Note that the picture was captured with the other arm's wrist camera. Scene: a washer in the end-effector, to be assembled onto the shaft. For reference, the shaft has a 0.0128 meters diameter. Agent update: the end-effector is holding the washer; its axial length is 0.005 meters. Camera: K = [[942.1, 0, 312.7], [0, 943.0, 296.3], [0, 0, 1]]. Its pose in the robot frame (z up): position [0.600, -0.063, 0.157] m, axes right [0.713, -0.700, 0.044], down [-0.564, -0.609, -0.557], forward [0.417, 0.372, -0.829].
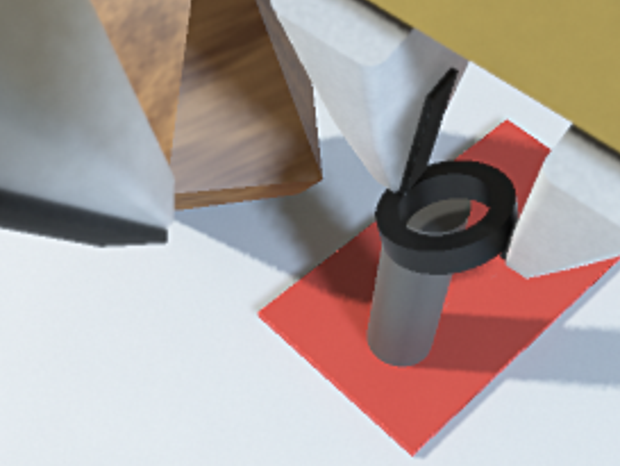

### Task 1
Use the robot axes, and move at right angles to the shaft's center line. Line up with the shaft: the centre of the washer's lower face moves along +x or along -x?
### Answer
+x

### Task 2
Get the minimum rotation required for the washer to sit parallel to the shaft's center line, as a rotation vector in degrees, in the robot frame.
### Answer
[21, 3, 0]

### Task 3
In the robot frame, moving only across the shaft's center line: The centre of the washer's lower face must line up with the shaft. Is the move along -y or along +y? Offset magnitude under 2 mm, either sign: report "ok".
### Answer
+y

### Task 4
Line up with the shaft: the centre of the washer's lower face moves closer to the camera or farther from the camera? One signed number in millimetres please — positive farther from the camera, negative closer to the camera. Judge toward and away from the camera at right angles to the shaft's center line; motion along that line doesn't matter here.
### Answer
10.3

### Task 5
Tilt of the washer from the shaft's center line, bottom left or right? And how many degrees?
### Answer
19 degrees right

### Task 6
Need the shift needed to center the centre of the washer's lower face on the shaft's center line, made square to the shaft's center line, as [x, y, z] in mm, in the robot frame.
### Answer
[7.0, 8.4, 0.0]

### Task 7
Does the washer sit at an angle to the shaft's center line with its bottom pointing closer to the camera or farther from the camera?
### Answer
closer

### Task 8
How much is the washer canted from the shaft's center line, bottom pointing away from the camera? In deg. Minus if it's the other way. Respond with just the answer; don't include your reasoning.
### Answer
-8

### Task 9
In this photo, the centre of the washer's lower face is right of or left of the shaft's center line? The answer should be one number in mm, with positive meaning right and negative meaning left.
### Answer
3.6

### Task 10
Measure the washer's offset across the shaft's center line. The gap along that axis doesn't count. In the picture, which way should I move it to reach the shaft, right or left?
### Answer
left

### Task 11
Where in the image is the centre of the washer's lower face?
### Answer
(449, 228)

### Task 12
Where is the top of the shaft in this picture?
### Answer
(431, 200)

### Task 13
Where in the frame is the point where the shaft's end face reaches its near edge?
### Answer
(423, 231)

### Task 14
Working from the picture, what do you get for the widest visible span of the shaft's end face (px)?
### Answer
82

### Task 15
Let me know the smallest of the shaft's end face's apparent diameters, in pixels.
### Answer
62

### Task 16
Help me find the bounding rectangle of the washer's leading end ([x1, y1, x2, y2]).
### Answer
[382, 184, 519, 276]

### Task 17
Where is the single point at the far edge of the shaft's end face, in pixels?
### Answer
(438, 171)

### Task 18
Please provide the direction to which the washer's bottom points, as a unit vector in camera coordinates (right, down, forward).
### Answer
[0.25, 0.70, 0.67]

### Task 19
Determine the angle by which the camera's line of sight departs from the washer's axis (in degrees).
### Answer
50

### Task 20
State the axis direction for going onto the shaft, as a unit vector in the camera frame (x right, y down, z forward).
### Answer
[-0.04, 0.56, 0.83]

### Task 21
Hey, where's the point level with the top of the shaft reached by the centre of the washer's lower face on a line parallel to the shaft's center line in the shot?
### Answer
(441, 256)

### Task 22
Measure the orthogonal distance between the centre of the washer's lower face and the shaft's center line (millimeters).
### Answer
10.9
